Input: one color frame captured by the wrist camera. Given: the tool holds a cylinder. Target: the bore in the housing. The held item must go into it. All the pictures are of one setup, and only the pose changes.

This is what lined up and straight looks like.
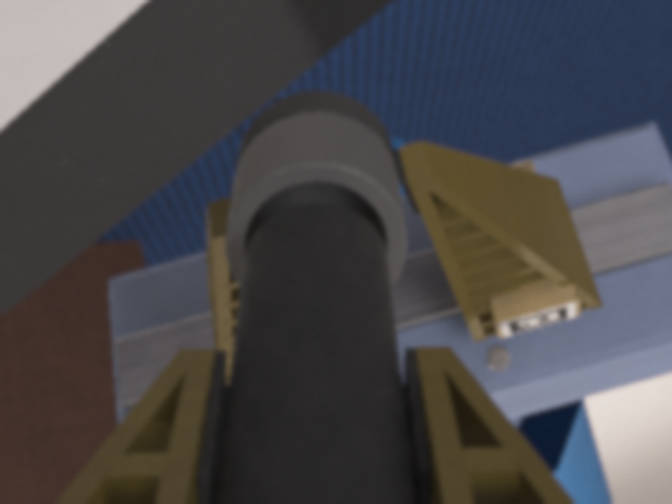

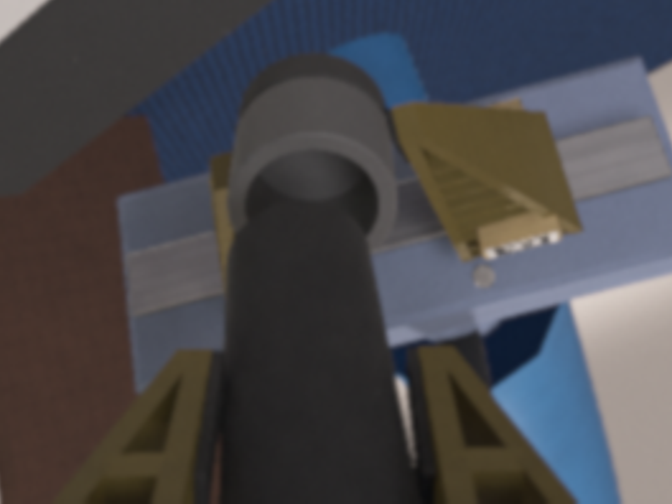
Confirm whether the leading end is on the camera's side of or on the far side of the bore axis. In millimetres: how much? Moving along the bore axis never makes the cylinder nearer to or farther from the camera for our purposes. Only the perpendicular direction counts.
camera's side, 1 mm
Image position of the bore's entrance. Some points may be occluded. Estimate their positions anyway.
x=312, y=206
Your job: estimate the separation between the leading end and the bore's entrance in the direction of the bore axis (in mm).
12 mm

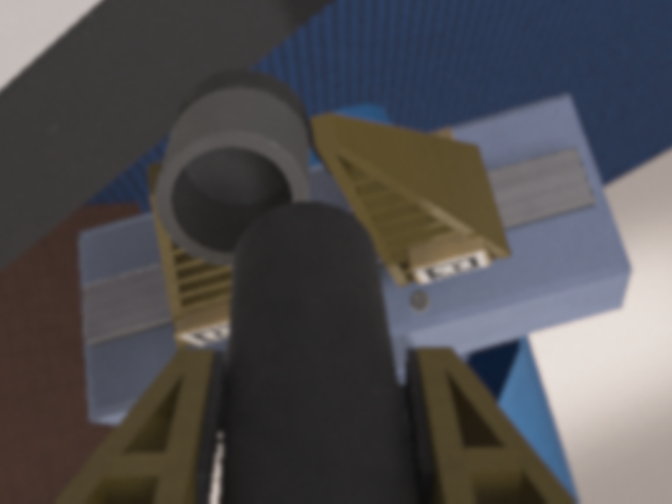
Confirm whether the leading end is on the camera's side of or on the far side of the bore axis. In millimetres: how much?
camera's side, 10 mm
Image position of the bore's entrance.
x=231, y=201
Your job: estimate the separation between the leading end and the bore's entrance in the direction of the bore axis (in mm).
27 mm

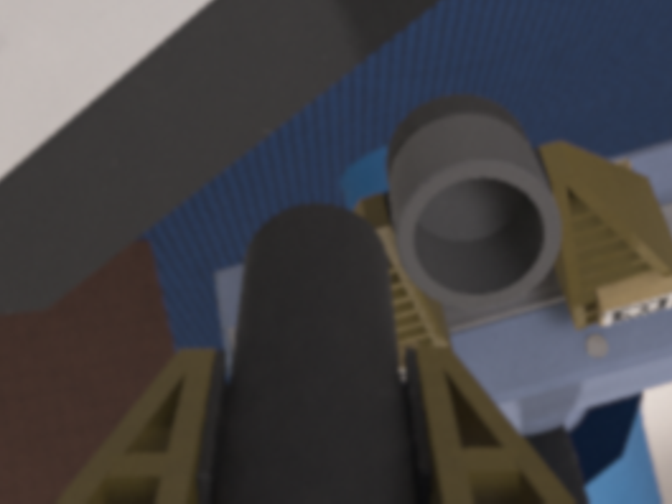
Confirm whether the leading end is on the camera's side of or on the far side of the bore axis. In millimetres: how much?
camera's side, 9 mm
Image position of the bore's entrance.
x=479, y=237
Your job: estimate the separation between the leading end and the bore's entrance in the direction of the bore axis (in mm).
13 mm

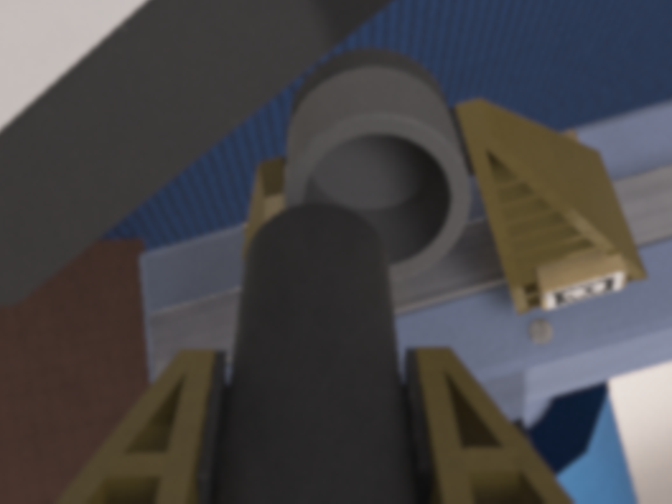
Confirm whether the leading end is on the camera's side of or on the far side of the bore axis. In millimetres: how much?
far side, 8 mm
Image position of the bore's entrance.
x=377, y=201
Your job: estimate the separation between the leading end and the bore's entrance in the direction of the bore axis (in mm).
1 mm

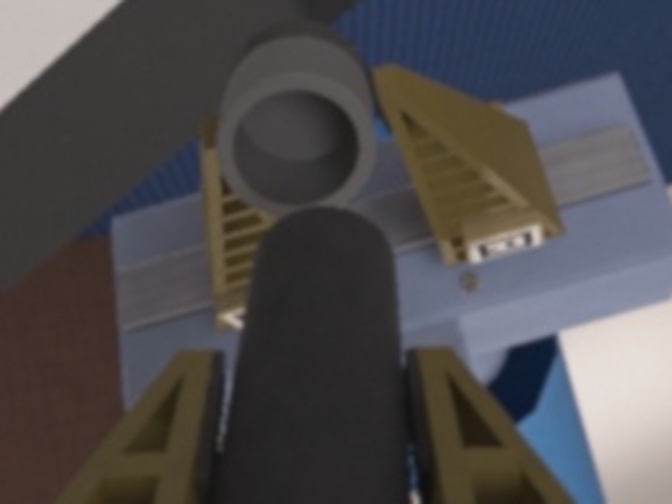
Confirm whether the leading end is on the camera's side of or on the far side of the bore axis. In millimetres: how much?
far side, 5 mm
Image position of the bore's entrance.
x=296, y=148
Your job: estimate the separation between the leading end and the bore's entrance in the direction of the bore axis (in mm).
23 mm

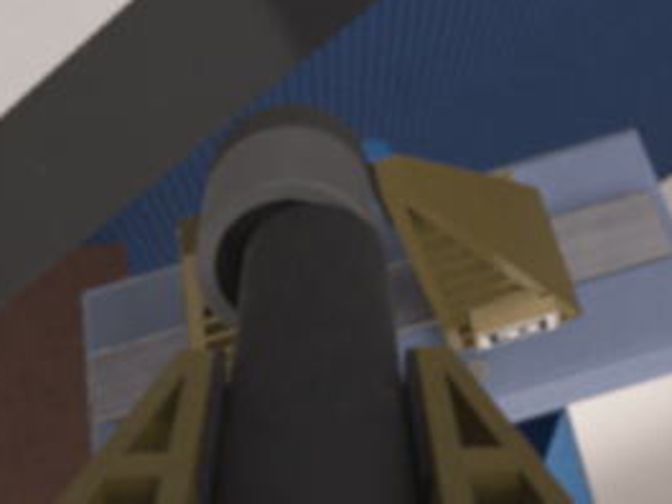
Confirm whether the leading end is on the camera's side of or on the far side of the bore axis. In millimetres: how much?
camera's side, 1 mm
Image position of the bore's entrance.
x=288, y=265
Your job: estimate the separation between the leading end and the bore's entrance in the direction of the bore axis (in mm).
0 mm

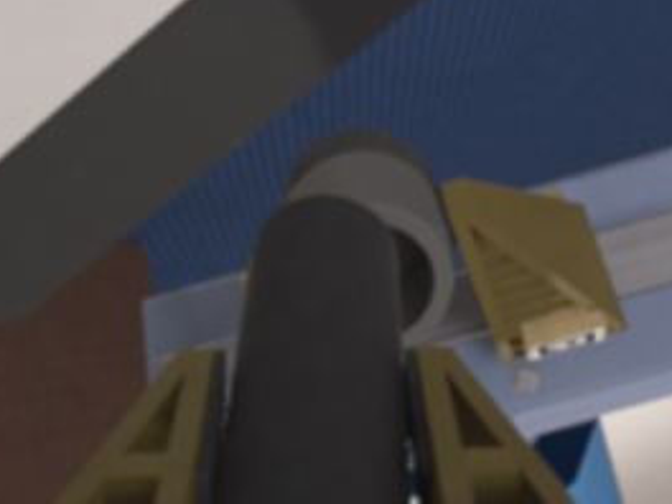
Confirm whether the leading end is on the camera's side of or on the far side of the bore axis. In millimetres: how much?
camera's side, 10 mm
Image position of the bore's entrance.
x=366, y=283
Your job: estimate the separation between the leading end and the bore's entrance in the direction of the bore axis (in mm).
7 mm
